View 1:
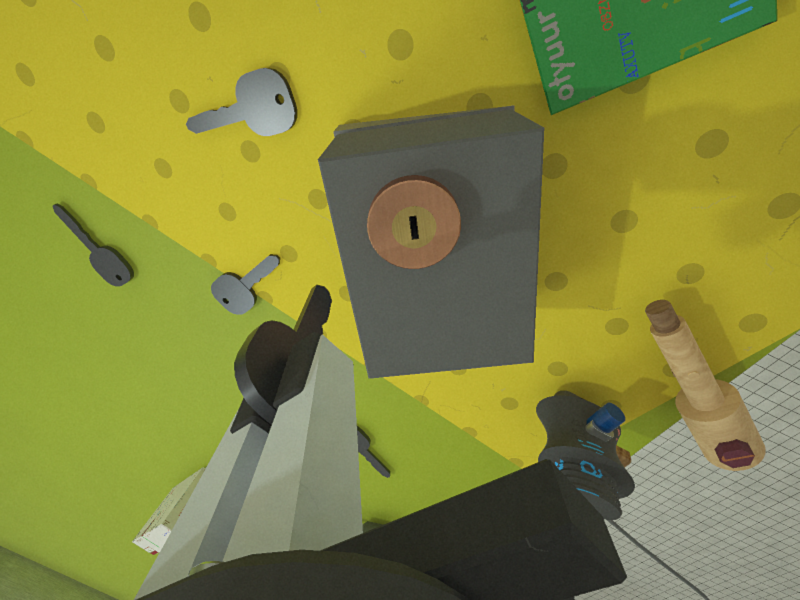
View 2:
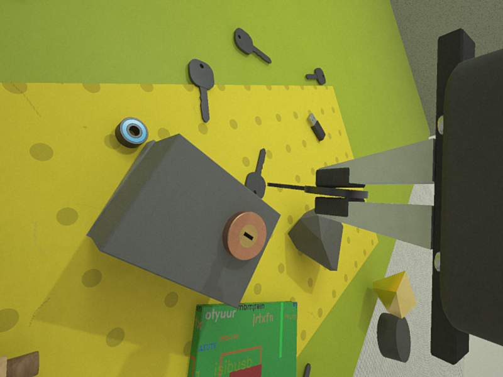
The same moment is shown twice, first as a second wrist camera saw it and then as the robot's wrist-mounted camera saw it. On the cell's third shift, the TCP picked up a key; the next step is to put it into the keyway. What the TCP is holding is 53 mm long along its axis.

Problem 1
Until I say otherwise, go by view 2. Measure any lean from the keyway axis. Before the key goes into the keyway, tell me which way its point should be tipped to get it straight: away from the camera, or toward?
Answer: Away
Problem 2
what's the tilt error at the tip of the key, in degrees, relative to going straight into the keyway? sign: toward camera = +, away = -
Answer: +4°
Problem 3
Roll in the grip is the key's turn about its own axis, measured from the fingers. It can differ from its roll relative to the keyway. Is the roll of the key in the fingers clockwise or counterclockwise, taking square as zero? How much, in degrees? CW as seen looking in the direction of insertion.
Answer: 0°
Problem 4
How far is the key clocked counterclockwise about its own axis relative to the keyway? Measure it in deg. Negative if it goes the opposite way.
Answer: +30
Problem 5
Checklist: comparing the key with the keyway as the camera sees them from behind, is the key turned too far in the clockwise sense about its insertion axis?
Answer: No
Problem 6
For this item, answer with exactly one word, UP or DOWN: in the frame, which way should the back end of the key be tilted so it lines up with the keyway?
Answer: UP
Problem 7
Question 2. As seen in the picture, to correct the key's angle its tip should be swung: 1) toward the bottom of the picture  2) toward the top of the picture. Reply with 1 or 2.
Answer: 1
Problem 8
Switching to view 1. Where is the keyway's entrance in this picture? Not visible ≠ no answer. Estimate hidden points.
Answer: x=414, y=227
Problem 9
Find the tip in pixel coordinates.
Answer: x=324, y=290
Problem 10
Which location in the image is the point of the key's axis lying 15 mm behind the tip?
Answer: x=314, y=315
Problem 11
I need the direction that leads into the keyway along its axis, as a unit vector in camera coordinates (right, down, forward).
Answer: [0.01, -0.52, 0.85]
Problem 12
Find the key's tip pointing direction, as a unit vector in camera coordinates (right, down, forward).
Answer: [0.00, -0.45, 0.89]
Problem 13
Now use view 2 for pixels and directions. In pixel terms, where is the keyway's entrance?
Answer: x=248, y=236
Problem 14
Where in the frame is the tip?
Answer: x=268, y=184
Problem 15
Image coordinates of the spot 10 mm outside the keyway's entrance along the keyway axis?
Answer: x=259, y=239
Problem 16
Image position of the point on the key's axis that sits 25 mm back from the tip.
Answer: x=305, y=188
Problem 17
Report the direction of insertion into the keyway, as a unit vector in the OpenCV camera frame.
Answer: [-0.61, -0.03, 0.79]
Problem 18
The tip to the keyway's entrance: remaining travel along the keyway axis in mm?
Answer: 10.5 mm
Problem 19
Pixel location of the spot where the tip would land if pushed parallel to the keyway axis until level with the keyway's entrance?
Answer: x=256, y=184
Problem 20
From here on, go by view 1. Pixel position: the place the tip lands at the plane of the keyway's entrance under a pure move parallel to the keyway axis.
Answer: x=329, y=273
